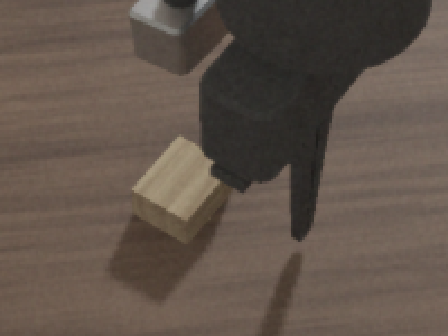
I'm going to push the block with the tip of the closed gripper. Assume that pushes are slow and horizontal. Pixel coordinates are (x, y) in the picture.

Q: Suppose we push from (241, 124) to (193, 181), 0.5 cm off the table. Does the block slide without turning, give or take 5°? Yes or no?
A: Yes
